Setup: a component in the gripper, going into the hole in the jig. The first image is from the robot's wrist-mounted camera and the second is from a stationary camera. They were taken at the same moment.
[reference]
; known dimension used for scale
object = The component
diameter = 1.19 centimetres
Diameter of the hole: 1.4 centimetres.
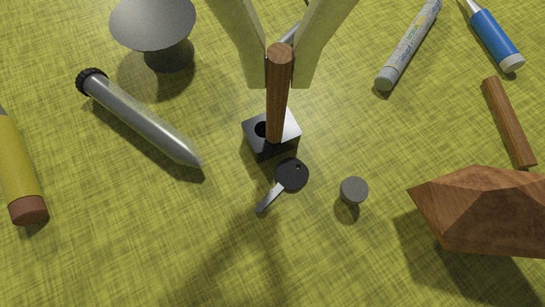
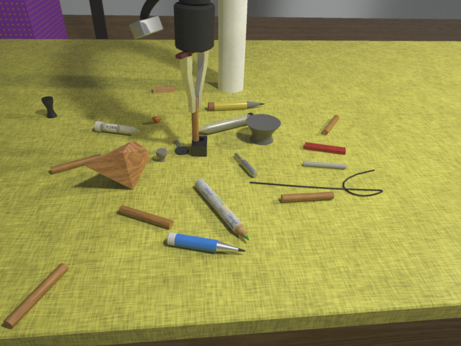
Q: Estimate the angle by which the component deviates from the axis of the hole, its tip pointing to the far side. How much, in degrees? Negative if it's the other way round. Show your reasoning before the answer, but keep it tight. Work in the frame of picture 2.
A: If it were straight, the component would be seen about 60° from end-on
It's seen about 60° from end-on
Its rear end leans 60 - 60 = 0°
Answer: 0
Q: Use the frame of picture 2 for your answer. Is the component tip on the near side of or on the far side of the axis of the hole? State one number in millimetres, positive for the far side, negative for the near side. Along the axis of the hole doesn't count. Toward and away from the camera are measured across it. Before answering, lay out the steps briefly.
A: Picture 2: tip at (195, 139), hole at (200, 139)
Picture 1: tip at (274, 135), hole at (263, 129)
Let g be the gap along the axis, d the offset away from picture 2's camera, and s the offset to the right in picture 2
s ≈ -8.6 mm
In picture 2 it looks -0.8 mm out along the axis: 0.86 g + 0.5 d = -0.8
In picture 1 it looks 7.2 mm across the axis (right is positive): -0.88 d - 0.47 s = 7.2
Solving: g = 1.2 mm, d = -3.6 mm
Answer: -3.6
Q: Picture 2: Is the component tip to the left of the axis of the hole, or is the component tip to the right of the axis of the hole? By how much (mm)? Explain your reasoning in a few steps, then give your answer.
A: Tip at (195, 139), hole at (200, 139)
Gap along the axis ≈ 1.2 mm
Pushed straight in, it lands at (195, 140)
Its miss has a component of 4.8 px left
Scale that way ≈ 0.55 px/mm
Offset = 4.8 / 0.55 = 8.7 mm
Answer: left, 8.7 mm
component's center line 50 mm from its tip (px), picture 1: (277, 95)
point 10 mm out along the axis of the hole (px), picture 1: (263, 122)
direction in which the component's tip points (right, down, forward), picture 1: [-0.03, 0.37, 0.93]
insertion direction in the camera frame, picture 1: [-0.03, 0.37, 0.93]
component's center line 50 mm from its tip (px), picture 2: (194, 114)
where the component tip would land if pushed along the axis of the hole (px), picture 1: (274, 136)
